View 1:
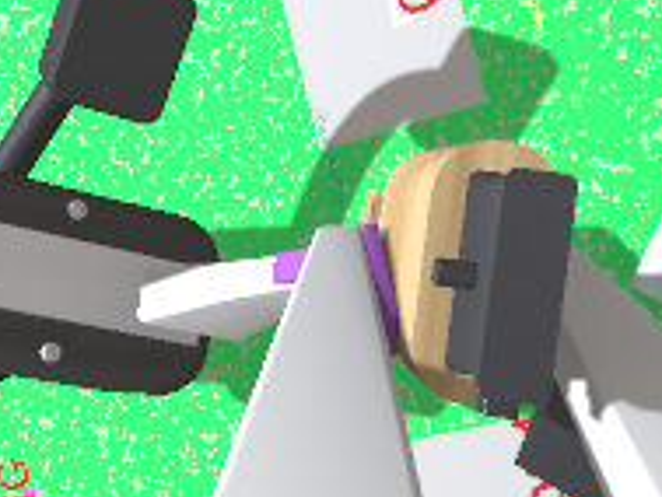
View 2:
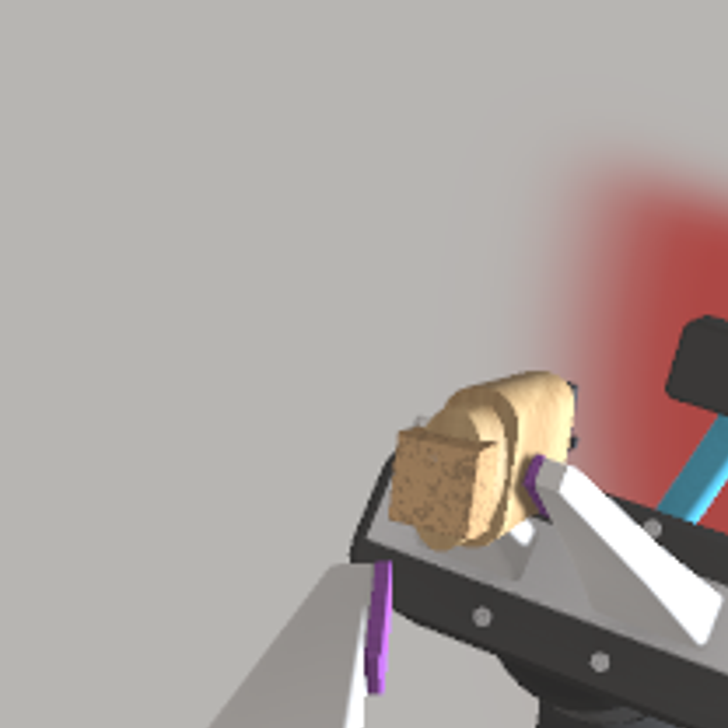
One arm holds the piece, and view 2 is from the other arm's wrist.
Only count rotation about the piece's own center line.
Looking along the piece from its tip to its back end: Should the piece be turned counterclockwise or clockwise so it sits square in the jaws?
clockwise
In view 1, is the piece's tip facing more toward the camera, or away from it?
away
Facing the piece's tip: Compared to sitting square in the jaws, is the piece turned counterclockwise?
yes
